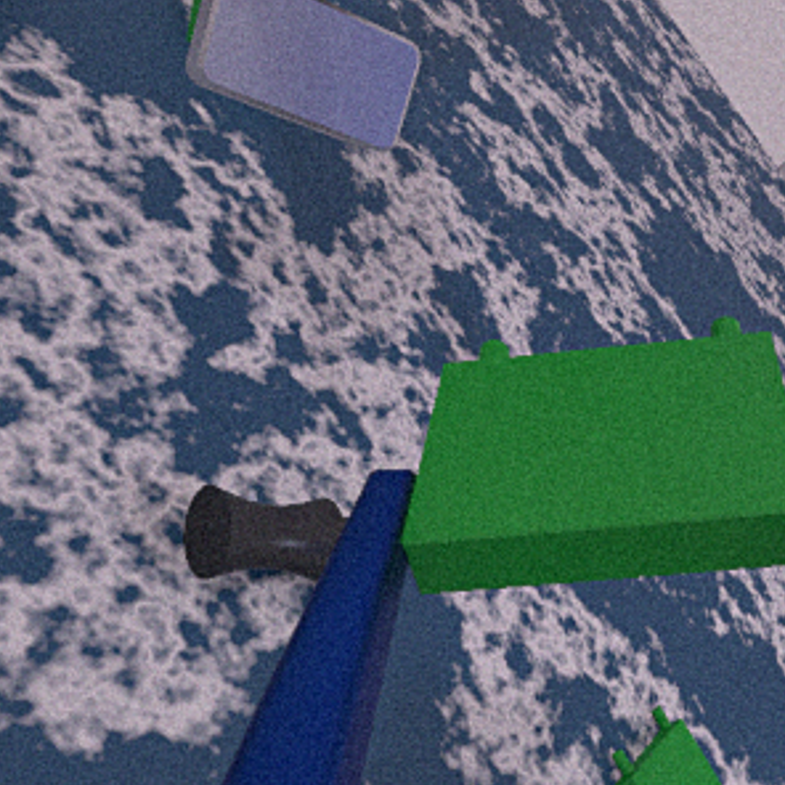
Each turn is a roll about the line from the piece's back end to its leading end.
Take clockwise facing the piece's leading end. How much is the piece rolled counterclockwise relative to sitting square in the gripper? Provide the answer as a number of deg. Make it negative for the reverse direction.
-7
